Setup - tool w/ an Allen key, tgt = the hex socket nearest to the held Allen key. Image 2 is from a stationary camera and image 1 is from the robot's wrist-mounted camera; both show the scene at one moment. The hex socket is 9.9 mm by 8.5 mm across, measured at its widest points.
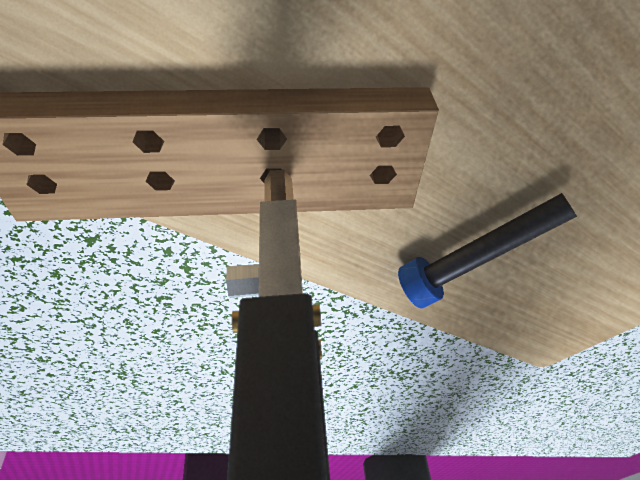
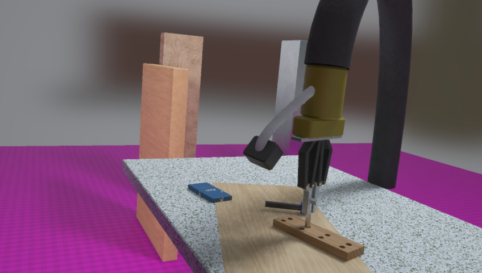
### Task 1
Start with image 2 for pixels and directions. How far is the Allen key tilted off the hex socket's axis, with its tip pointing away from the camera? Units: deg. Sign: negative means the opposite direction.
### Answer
1

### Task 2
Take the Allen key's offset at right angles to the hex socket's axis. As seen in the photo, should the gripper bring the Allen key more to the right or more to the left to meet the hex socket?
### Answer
It should bring it more to the right.

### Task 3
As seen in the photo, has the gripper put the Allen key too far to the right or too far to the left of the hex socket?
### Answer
It has put it too far to the left.

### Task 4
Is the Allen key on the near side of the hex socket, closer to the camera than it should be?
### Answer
No

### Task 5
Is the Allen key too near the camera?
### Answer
No

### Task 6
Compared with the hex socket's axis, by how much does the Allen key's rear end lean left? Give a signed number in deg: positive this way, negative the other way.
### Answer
2

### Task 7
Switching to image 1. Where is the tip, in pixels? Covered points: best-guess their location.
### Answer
[278, 178]

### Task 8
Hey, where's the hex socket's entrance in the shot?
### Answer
[273, 177]

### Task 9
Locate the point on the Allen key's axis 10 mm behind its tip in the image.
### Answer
[279, 197]

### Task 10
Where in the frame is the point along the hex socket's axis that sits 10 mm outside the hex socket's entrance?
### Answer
[274, 198]

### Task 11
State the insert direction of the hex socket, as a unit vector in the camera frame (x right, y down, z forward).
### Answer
[-0.08, -0.76, 0.65]

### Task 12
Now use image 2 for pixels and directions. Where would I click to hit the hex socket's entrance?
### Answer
[308, 226]

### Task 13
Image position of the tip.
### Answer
[307, 226]

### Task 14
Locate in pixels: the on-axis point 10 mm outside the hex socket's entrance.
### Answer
[308, 220]

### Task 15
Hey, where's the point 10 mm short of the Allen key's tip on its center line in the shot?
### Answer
[307, 220]

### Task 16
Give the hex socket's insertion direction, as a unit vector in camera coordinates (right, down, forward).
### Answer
[-0.08, 0.98, 0.17]

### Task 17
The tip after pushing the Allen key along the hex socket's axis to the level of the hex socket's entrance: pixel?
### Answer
[307, 226]

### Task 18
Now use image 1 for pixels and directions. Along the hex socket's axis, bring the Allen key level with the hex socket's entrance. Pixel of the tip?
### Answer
[278, 177]
